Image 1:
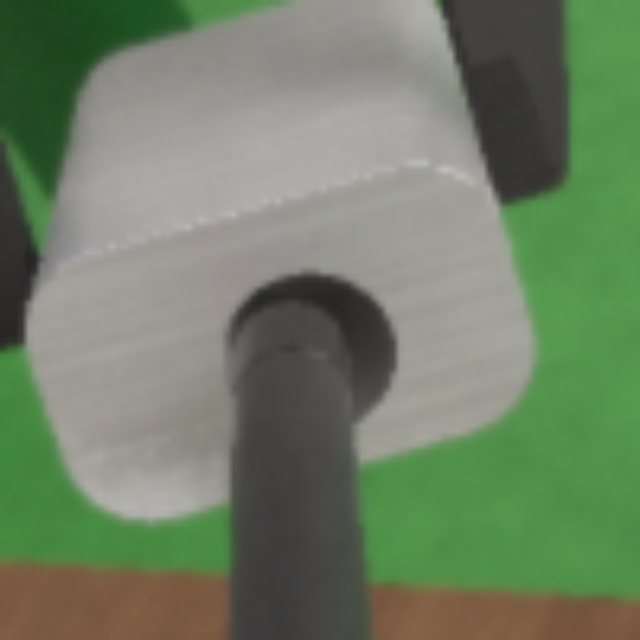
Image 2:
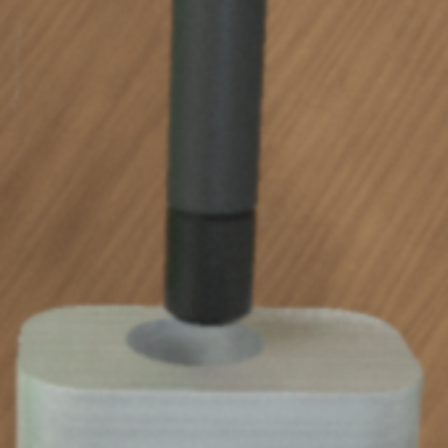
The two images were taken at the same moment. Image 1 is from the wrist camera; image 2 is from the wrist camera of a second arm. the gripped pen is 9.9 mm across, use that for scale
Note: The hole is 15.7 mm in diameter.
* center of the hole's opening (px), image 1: (309,355)
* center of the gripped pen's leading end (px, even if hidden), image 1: (291,350)
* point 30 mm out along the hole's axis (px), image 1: (316,493)
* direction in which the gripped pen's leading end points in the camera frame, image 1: [-0.09, -0.28, 0.95]
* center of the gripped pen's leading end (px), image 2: (207,314)
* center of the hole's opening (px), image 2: (194,340)
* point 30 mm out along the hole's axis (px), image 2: (204,77)
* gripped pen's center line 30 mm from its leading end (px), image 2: (217,43)
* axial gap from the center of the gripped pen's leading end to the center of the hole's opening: 4 mm
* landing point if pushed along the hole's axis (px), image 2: (206,348)
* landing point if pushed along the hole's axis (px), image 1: (290,334)

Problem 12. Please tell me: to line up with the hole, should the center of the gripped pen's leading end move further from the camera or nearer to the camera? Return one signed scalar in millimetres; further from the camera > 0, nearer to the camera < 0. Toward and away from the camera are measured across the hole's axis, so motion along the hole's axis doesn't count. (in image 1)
2

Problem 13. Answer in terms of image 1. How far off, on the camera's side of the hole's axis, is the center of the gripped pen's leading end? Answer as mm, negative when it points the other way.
2

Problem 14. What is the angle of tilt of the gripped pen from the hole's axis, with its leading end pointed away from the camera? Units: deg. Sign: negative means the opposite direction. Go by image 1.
0

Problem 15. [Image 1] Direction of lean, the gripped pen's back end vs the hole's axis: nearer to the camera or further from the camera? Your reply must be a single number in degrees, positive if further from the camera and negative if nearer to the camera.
0
